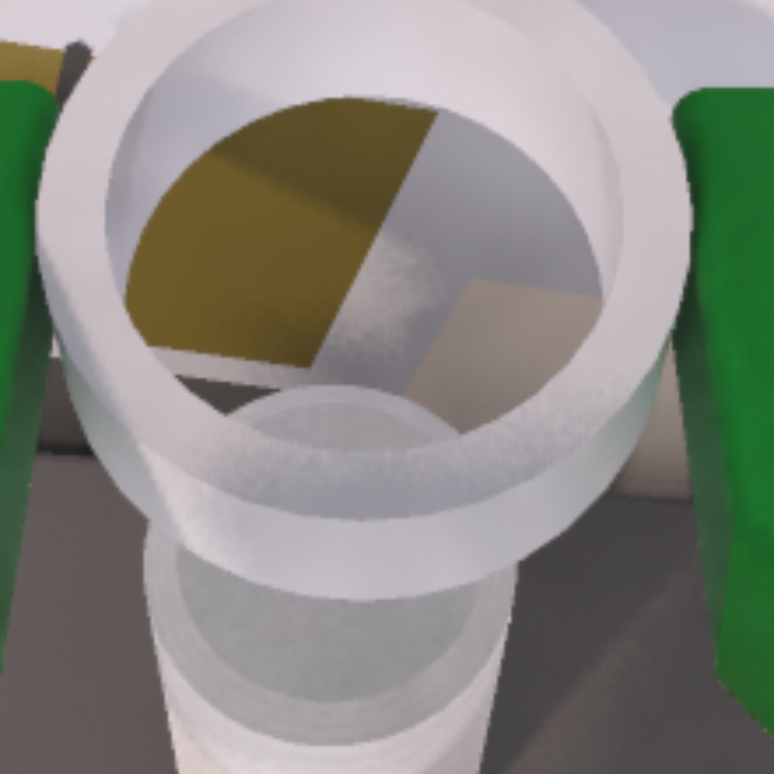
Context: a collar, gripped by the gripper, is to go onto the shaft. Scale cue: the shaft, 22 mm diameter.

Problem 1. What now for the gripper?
Move the collar 1.5 mm left and 3.9 mm toward the camera. Then guide it straight on.
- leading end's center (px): (364, 306)
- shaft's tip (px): (331, 547)
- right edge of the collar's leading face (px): (666, 310)
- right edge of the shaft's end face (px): (484, 550)
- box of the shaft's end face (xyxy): [176, 403, 484, 701]
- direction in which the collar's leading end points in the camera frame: [-0.03, 0.51, 0.86]
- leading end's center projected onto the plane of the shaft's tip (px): (358, 483)
